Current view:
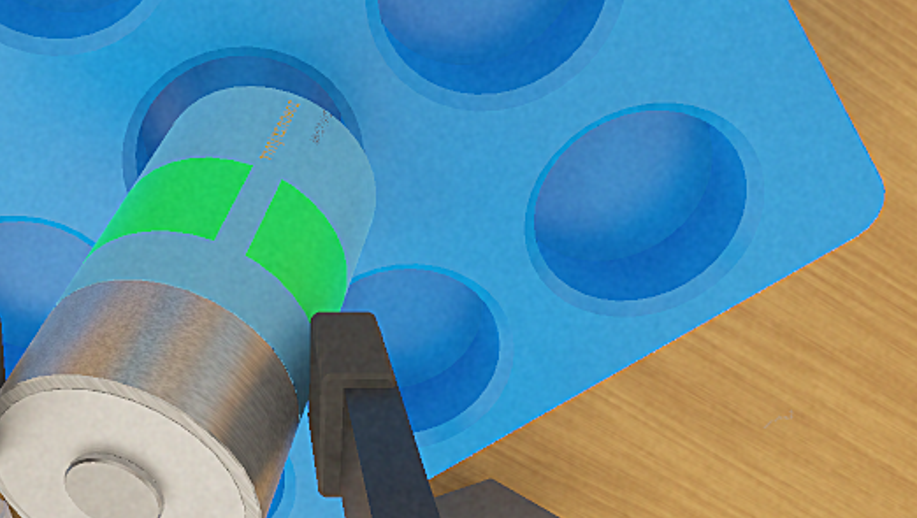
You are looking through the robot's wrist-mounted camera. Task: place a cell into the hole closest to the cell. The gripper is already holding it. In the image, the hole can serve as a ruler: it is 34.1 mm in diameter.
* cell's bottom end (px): (267, 183)
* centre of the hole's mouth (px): (243, 164)
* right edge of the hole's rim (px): (351, 158)
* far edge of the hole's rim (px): (248, 260)
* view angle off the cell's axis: 38°
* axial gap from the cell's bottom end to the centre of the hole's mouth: 9.8 mm
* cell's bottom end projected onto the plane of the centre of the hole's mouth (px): (265, 157)

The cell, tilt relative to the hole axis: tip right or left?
right

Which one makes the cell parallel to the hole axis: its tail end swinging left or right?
right

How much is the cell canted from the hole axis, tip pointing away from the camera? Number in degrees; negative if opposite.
-10

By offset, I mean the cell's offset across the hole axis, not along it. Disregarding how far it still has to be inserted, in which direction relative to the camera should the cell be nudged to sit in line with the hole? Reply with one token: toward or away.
away

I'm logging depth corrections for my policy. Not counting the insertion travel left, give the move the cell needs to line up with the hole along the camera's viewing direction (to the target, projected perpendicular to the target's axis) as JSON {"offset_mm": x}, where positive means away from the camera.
{"offset_mm": 0.9}
